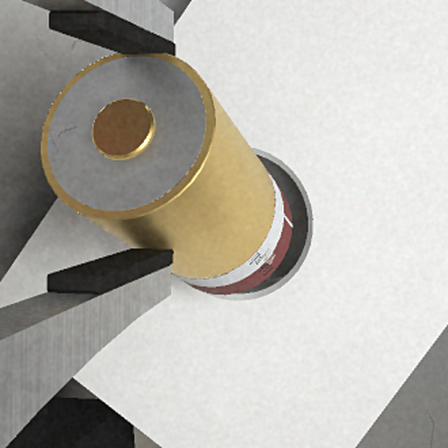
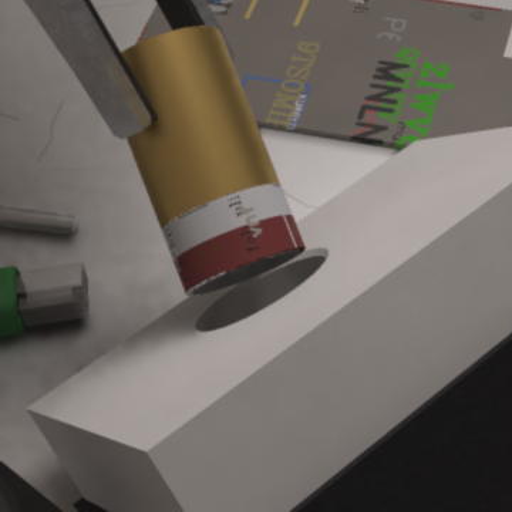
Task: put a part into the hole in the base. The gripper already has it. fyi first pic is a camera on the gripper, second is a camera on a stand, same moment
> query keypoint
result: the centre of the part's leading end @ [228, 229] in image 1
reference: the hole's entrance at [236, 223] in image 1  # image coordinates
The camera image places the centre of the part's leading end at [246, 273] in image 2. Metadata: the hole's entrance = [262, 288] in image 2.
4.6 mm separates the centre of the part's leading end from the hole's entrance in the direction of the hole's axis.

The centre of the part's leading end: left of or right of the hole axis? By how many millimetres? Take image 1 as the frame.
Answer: Left, 0.6 mm
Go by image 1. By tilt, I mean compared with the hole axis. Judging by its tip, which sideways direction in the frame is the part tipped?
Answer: Right
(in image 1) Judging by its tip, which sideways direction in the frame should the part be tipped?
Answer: Left
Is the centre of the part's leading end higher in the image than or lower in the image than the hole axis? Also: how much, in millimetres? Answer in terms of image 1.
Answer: Lower, 0.9 mm
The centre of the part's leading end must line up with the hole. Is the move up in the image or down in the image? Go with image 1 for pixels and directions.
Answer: Up
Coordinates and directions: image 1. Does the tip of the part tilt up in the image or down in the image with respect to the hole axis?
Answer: Down
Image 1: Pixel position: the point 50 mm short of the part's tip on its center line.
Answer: [125, 130]
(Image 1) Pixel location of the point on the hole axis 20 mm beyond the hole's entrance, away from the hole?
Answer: [209, 232]
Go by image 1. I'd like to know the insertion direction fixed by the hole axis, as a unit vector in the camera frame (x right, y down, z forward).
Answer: [0.13, -0.02, 0.99]
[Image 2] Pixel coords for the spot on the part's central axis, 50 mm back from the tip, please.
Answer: [161, 51]
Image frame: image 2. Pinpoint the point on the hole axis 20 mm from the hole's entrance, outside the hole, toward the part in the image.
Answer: [213, 206]
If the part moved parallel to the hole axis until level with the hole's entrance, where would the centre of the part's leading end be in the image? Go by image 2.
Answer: [258, 291]
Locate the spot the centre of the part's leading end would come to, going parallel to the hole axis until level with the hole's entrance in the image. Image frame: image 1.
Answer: [233, 227]
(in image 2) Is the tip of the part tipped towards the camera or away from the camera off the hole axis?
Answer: Towards
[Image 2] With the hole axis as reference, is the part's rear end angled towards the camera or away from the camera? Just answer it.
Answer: Away
